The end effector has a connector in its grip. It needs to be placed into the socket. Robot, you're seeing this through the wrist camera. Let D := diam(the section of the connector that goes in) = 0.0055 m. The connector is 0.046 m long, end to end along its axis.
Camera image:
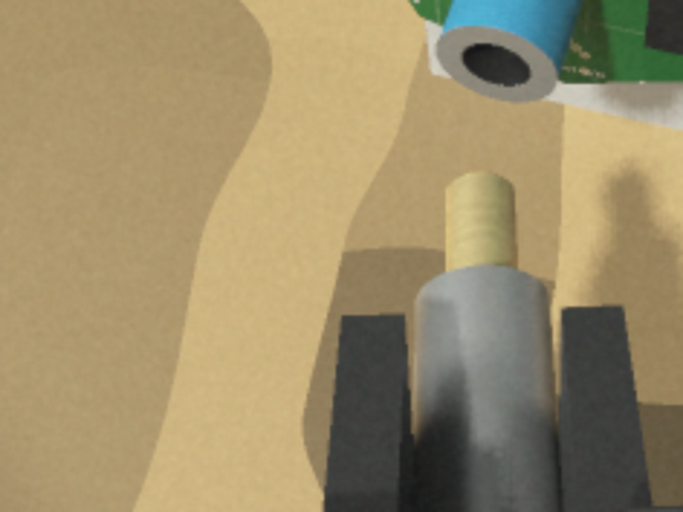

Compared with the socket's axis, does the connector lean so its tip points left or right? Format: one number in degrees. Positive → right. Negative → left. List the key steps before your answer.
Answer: Tip at (480, 185)
20 mm back along its center line: (485, 413)
If it were straight, that would be at (400, 421)
The difference has a component of 76.8 px right
At about 14.1 px/mm, that's 76.8 / 14.1 = 5.4 mm
Its rear end leans asin(5.4 / 20) = 16° that way, so its tip points left
Answer: -16
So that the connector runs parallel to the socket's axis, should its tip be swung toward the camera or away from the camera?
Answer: toward
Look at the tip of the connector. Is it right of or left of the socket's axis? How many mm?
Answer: right, 1.9 mm
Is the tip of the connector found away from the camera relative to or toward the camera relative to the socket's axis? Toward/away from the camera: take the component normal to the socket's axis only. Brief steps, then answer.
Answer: Tip at (480, 185), socket at (496, 65)
Gap along the axis ≈ 7.4 mm
Pushed straight in, it lands at (505, 109)
Its miss has a component of 39.5 px away from the camera
Scale that way ≈ 6.46 px/mm
Offset = 39.5 / 6.46 = 6.1 mm
Answer: away
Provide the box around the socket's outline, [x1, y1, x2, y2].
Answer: [461, 42, 531, 86]
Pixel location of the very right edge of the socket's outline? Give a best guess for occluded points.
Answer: (530, 76)
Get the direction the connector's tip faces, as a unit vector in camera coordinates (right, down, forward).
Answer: [-0.07, -0.72, 0.69]
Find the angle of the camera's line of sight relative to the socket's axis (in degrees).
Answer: 58°
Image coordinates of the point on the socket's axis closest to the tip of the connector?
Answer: (469, 142)
